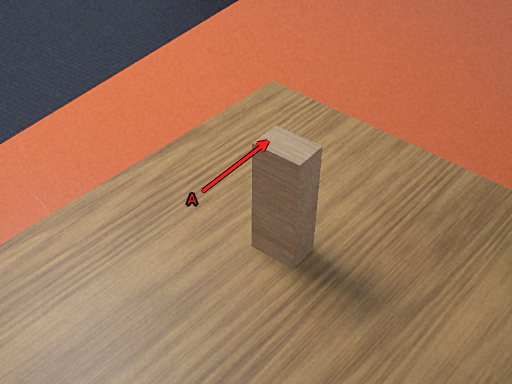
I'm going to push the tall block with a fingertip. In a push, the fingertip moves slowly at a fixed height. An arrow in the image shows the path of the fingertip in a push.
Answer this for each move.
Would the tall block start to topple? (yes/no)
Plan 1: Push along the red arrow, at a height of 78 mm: yes
